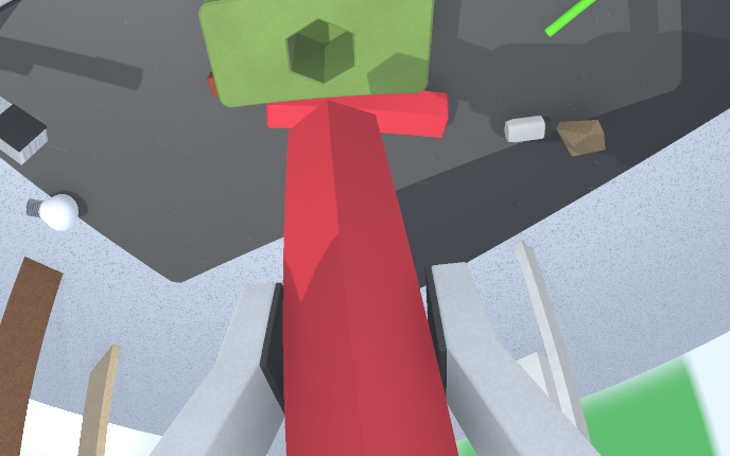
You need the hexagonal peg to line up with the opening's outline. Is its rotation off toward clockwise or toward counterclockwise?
It's off toward counterclockwise.

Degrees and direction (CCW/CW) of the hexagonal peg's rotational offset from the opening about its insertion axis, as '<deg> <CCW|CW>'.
6 CCW

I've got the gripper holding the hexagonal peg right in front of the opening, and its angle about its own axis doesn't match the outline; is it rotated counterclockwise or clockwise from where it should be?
It's rotated 6° counterclockwise from where it should be.

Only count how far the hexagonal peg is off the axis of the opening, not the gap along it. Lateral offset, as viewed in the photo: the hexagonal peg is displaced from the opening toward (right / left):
Right

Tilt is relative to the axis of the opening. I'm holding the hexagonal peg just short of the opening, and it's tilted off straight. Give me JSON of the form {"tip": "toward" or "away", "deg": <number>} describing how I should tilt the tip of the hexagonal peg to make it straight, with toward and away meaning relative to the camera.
{"tip": "toward", "deg": 6}

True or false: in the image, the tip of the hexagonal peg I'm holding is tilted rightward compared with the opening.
False
